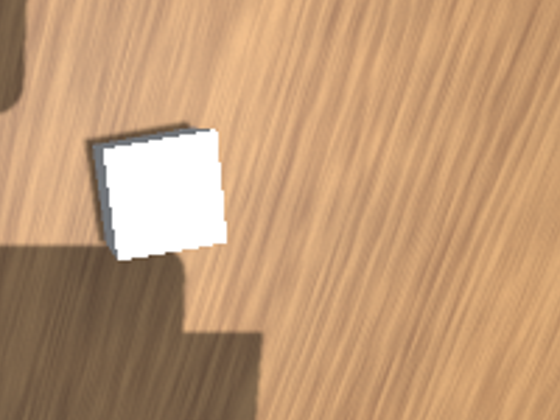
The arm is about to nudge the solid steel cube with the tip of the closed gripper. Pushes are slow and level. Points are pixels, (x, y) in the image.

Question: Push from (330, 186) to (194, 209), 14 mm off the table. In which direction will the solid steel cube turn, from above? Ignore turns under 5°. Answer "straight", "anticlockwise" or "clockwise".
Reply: clockwise
